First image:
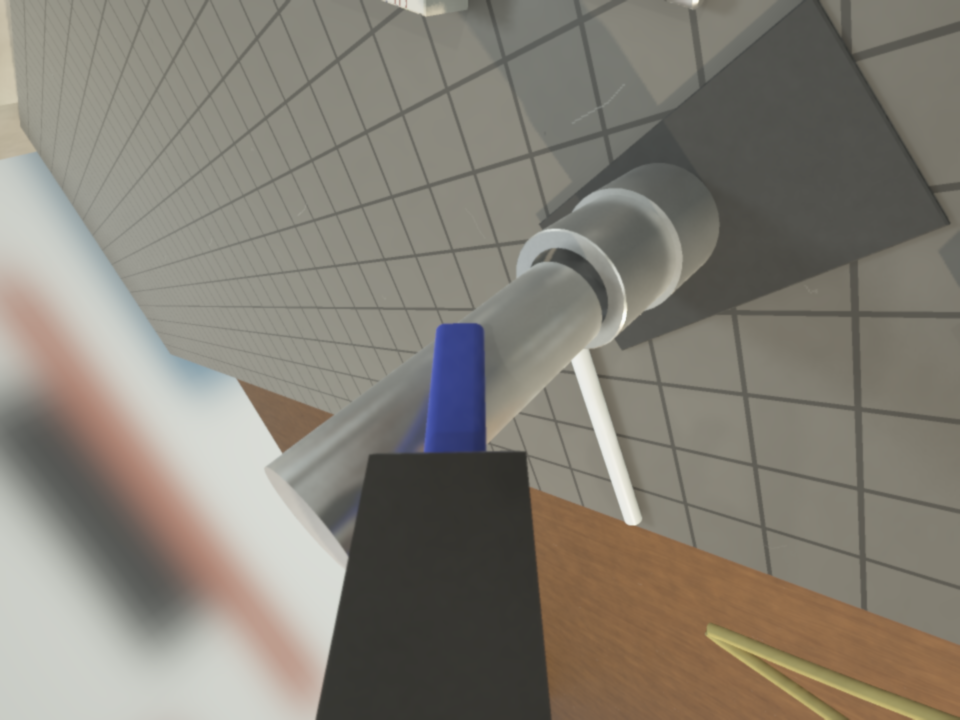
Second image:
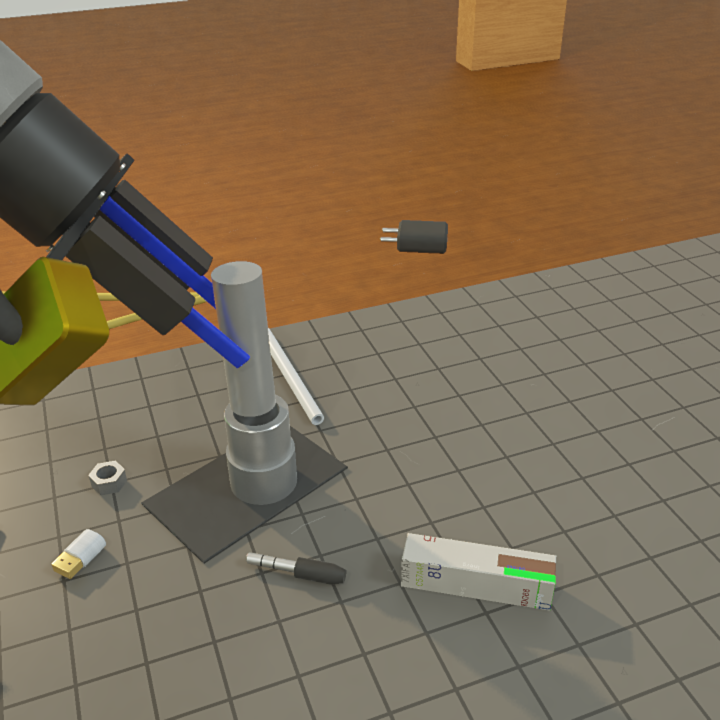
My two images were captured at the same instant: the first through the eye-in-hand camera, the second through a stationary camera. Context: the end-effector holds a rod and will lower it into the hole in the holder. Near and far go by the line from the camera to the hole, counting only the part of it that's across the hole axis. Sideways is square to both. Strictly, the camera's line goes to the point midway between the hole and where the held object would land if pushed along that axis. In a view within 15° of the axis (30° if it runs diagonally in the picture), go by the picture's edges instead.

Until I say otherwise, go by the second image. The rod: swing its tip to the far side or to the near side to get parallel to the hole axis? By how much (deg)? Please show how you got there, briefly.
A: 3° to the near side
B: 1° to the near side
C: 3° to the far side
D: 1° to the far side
If it were straight, the rod would be seen about 52° from end-on
It's seen about 55° from end-on
Its rear end leans 55 - 52 = 3° to the far side, so its tip points to the near side
Answer: C
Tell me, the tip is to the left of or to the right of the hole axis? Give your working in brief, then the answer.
Tip at (253, 402), hole at (256, 410)
Gap along the axis ≈ 5.4 mm
Pushed straight in, it lands at (253, 410)
Its miss has a component of 2.3 px left
Scale that way ≈ 1.69 px/mm
Offset = 2.3 / 1.69 = 1.4 mm
Answer: Left
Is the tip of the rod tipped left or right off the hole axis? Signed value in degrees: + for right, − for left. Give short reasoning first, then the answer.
Tip at (253, 402)
50 mm back along its center line: (243, 330)
If it were straight, that would be at (245, 333)
The difference has a component of 1.2 px left
At about 1.8 px/mm, that's 1.2 / 1.8 = 0.7 mm
Its rear end leans asin(0.7 / 50) = 1° that way, so its tip points right
Answer: 1
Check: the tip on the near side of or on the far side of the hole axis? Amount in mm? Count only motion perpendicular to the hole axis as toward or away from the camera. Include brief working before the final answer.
The second image: tip at (253, 402), hole at (256, 410)
The first image: tip at (559, 305), hole at (566, 292)
Let g be the gap along the axis, d the offset away from the second image's camera, and s the offset to the right in the second image
s ≈ -1.4 mm
In the second image it looks 4.9 mm out along the axis: 0.78 g + 0.62 d = 4.9
In the first image it looks 1.8 mm across the axis (down is positive): 0.78 d - 0.62 s = 1.8
Solving: g = 5.3 mm, d = 1.2 mm
Answer: Far side, 1.2 mm
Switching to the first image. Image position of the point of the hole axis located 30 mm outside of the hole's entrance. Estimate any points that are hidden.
(500, 341)
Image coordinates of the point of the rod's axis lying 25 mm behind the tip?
(505, 351)
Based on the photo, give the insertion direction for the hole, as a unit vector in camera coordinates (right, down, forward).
[0.67, -0.50, 0.55]
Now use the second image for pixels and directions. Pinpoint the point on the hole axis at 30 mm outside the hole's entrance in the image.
(251, 370)
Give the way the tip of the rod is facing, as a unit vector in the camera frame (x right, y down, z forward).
[0.03, 0.84, 0.54]
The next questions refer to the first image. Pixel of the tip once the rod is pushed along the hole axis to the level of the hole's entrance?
(570, 297)
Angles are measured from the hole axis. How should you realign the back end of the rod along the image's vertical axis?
Tilt it up
